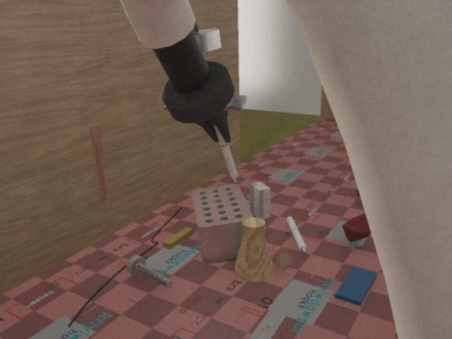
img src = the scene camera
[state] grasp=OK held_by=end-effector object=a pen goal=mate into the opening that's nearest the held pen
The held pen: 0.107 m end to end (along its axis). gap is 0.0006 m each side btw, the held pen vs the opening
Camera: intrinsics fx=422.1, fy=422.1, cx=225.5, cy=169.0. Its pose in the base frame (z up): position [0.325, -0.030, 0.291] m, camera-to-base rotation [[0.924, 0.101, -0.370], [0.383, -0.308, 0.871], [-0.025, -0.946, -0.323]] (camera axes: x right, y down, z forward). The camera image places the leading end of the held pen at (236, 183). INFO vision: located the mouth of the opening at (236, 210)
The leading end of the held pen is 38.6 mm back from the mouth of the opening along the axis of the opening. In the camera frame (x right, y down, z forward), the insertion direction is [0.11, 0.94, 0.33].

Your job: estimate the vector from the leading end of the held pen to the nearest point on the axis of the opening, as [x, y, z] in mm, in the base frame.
[-4.7, 0.0, -0.4]

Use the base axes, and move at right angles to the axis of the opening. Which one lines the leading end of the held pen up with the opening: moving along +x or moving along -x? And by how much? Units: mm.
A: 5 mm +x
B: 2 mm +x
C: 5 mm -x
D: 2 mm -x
C

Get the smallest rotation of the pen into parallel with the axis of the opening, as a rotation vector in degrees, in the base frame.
[-20, 1, -1]

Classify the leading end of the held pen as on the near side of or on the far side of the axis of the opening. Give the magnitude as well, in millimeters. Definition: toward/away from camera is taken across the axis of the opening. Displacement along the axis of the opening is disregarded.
Can't tell exactly from this view: somewhere between 7 mm to the near side and 7 mm to the far side. I'd look again from closer, or from another side.

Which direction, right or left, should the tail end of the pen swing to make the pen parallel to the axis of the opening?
Right

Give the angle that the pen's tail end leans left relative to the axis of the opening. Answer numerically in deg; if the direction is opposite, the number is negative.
+9

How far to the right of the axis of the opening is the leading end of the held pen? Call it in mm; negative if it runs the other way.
+4

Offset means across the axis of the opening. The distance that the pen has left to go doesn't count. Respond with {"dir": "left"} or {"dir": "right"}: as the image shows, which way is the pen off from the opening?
{"dir": "right"}

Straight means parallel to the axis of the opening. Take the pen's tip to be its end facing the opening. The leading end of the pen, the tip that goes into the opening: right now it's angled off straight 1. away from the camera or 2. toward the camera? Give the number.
1
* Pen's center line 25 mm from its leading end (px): (232, 168)
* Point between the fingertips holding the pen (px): (222, 141)
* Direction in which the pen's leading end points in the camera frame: [0.25, 0.76, 0.59]
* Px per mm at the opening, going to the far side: 0.3
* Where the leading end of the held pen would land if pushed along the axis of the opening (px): (239, 210)
